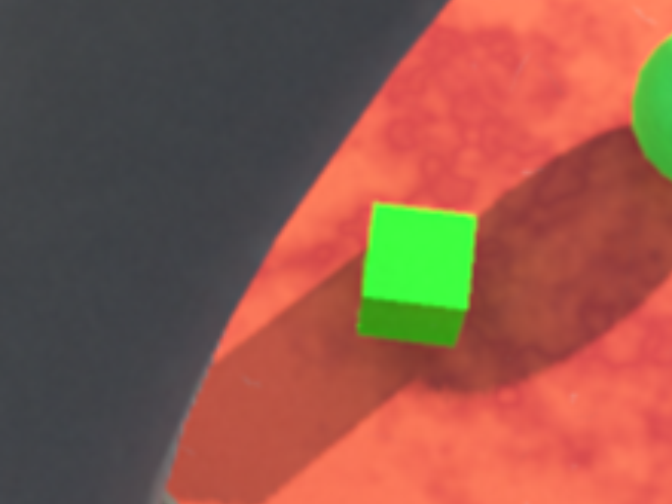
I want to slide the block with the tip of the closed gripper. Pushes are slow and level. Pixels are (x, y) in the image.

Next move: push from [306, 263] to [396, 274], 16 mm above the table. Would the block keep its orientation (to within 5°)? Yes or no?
Yes
